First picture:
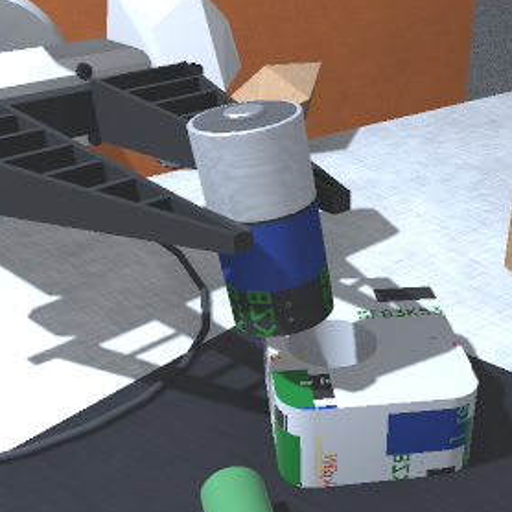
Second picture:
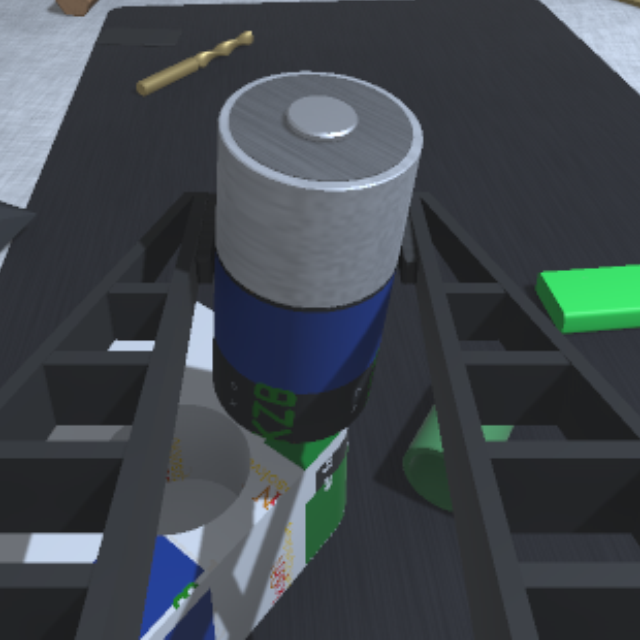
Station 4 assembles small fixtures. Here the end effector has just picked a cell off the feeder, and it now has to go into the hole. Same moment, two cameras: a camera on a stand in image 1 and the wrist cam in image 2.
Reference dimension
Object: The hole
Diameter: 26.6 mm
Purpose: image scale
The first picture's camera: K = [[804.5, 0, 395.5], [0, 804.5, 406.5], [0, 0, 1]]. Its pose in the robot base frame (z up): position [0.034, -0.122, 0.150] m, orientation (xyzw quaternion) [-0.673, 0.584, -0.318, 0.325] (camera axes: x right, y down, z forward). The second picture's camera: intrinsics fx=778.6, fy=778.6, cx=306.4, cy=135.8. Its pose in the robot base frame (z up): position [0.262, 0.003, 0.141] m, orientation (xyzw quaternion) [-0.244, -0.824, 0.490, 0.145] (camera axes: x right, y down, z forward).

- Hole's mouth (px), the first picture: [332, 342]
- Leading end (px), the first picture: [284, 312]
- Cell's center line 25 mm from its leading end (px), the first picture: [266, 220]
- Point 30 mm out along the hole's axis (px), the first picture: [332, 246]
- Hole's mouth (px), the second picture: [173, 464]
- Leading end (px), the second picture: [292, 373]
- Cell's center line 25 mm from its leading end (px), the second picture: [304, 264]
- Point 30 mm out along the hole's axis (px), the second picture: [158, 332]
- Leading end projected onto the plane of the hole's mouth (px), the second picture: [293, 453]
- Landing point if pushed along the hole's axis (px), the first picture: [286, 373]
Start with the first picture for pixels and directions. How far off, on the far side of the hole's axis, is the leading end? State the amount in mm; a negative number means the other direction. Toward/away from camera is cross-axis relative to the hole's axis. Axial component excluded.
-16.2
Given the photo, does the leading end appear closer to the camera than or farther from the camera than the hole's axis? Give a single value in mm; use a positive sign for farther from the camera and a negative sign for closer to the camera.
-16.2
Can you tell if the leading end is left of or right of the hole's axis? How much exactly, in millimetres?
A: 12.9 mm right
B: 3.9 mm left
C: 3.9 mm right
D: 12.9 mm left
D
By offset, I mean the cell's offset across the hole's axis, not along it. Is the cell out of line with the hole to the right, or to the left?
left
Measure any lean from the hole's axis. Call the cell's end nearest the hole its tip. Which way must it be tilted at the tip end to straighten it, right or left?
left
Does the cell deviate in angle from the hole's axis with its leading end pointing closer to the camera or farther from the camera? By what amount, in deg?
1 degree closer
